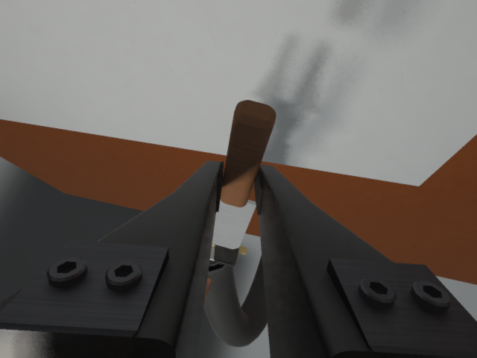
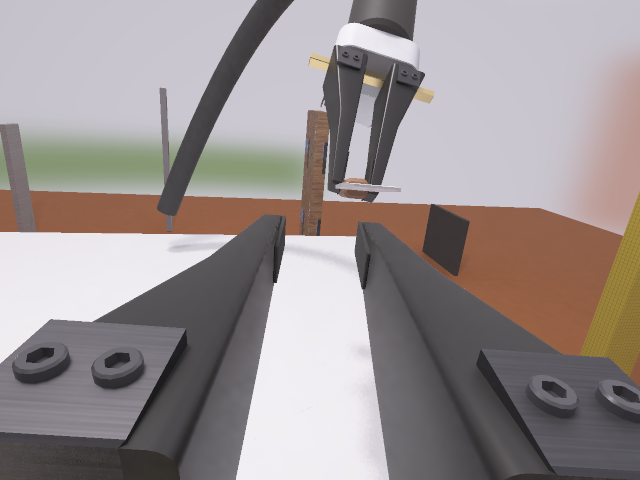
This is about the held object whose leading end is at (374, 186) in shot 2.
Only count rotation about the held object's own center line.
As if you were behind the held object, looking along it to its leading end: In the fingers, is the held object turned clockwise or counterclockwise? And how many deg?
10.4° clockwise
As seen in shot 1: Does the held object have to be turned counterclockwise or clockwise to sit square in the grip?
Counterclockwise
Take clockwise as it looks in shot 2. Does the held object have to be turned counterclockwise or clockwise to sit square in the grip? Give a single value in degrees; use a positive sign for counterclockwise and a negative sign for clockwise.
-10.4
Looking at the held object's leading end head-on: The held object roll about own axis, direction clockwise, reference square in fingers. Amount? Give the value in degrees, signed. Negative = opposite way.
-10.4
